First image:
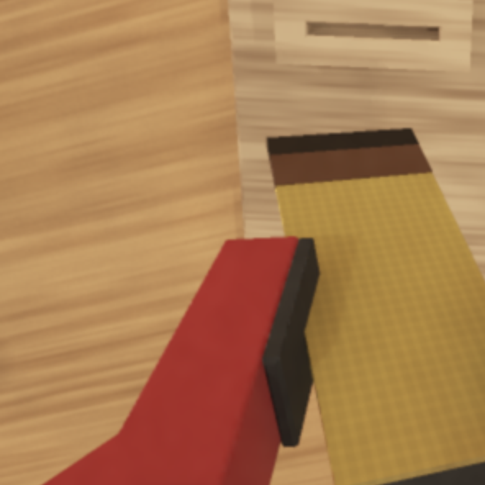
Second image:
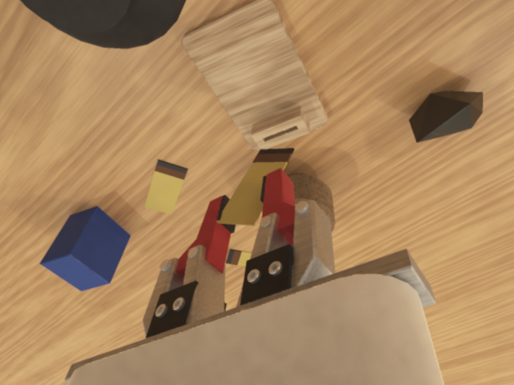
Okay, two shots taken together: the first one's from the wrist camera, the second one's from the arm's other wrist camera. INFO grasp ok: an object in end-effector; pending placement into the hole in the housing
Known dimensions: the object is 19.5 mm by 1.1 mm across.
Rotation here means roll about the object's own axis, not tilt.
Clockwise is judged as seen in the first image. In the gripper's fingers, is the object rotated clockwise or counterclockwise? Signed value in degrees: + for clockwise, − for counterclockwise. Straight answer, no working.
13
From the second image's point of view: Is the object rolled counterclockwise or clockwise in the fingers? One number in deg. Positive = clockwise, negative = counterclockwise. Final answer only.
13
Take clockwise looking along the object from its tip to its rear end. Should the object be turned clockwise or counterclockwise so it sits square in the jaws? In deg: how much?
Clockwise, 13°
